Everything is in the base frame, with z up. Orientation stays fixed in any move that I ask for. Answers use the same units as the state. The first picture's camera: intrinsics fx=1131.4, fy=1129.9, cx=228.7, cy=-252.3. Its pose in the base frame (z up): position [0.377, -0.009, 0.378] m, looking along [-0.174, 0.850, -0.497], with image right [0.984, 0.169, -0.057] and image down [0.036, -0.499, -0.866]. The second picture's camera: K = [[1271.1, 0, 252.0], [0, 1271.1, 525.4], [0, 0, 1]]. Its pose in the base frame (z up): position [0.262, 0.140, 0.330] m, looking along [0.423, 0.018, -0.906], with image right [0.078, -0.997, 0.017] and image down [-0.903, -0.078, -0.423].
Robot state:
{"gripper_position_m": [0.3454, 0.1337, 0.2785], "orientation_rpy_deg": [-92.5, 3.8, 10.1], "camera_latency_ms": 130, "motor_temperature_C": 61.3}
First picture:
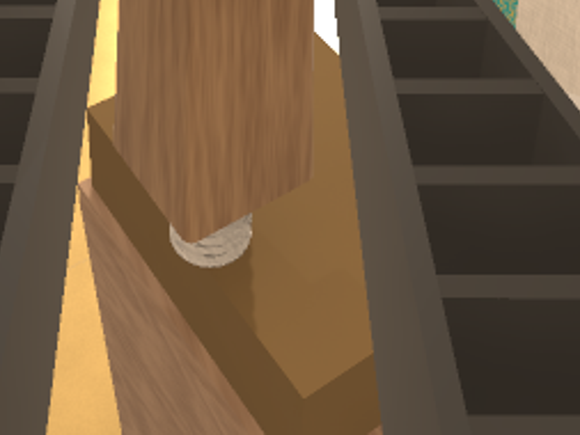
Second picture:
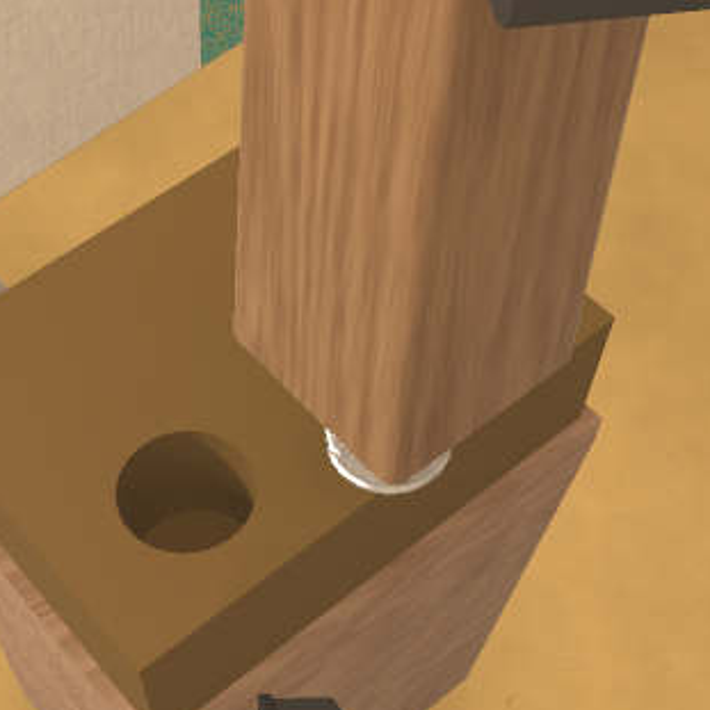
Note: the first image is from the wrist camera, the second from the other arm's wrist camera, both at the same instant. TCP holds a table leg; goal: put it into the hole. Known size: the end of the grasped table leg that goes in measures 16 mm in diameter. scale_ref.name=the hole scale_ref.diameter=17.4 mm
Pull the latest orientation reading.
[-92.5, 3.8, 10.1]

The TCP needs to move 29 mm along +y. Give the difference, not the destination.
[0.0000, 0.0290, 0.0000]

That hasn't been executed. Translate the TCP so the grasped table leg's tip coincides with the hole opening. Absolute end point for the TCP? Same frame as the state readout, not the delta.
[0.3372, 0.1580, 0.2774]
